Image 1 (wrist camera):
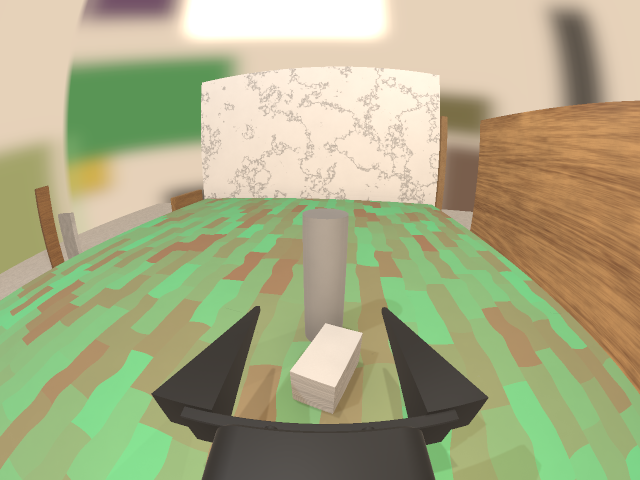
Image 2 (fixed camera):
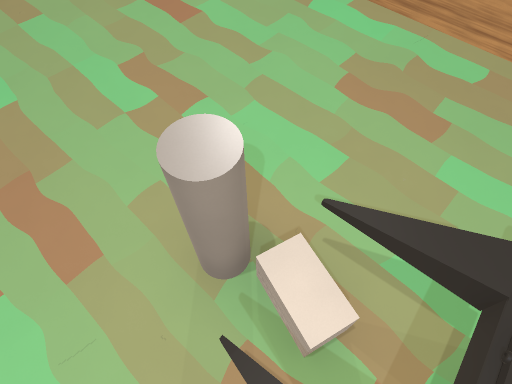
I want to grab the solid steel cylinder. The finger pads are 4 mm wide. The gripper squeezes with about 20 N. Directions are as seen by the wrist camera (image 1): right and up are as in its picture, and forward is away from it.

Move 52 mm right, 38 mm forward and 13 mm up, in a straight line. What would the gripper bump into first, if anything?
The solid steel cylinder
